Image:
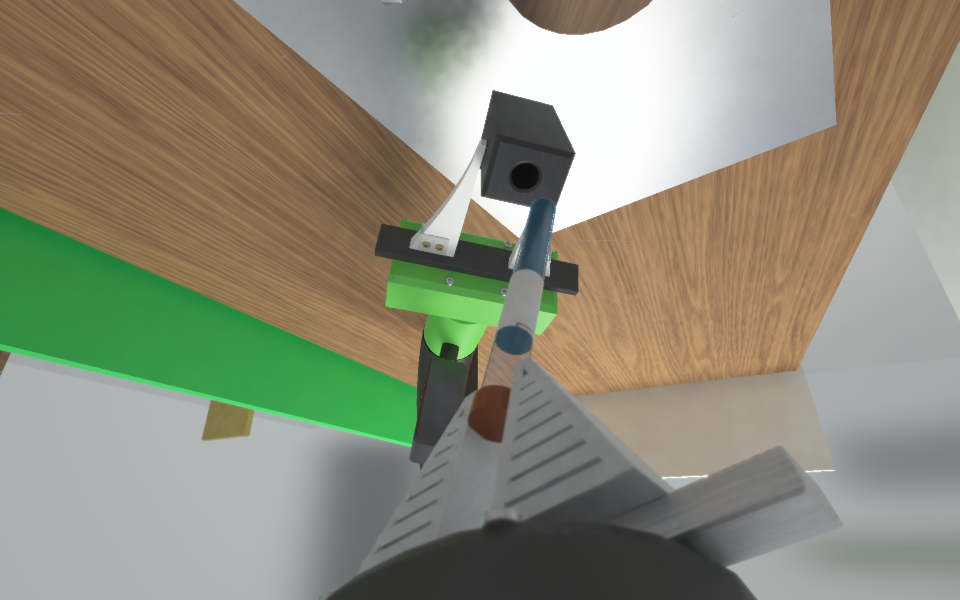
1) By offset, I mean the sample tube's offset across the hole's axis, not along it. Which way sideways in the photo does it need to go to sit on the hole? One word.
left
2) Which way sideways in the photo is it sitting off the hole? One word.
right
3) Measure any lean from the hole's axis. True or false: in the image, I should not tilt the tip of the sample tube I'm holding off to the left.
False
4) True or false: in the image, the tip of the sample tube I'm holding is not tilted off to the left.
True
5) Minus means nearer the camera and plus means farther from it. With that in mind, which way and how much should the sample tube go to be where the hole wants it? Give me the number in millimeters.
-6.6 mm
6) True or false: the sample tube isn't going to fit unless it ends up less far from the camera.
True
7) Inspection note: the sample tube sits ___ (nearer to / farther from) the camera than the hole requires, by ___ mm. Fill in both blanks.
Farther from, 6.6 mm
